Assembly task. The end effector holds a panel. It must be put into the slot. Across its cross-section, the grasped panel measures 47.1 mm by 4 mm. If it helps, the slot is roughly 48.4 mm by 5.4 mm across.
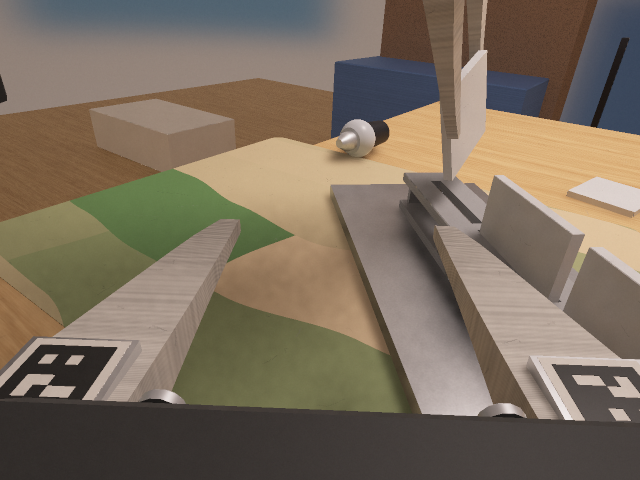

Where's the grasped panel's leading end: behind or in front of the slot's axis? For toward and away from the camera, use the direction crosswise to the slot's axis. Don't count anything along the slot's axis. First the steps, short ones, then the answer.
Bottom at (465, 154), slot at (454, 200)
Gap along the axis ≈ 17.2 mm
Pushed straight in, it lands at (458, 187)
Its miss has a component of 13.3 px away from the viewer
Scale that way ≈ 0.75 px/mm
Offset = 13.3 / 0.75 = 17.7 mm
Answer: behind
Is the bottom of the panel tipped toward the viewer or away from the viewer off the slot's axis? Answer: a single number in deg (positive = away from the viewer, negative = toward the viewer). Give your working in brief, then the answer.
If it were straight, the panel would be seen about 74° from end-on
It's seen about 60° from end-on
Its top leans 74 - 60 = 14° toward the viewer, so its bottom points away from the viewer
Answer: +14
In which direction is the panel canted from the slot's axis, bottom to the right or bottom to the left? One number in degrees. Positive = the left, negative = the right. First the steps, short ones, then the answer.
Bottom at (465, 154)
30 mm back along its center line: (465, 94)
If it were straight, that would be at (479, 89)
The difference has a component of 13.3 px to the left
At about 2.33 px/mm, that's 13.3 / 2.33 = 5.7 mm
Its top leans asin(5.7 / 30) = 11° that way, so its bottom points to the right
Answer: -11
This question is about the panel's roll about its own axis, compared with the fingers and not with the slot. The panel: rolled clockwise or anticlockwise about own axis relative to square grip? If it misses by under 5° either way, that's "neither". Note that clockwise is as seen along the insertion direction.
clockwise
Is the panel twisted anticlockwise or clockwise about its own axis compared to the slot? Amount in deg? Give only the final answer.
42° clockwise
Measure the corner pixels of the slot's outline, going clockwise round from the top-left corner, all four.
(430, 180), (440, 180), (483, 223), (471, 223)
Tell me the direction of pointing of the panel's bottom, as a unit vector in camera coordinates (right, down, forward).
[0.22, 0.74, 0.63]
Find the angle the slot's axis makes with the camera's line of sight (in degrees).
68
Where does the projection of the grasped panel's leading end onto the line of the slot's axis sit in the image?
(461, 164)
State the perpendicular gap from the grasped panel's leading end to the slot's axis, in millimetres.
17.7
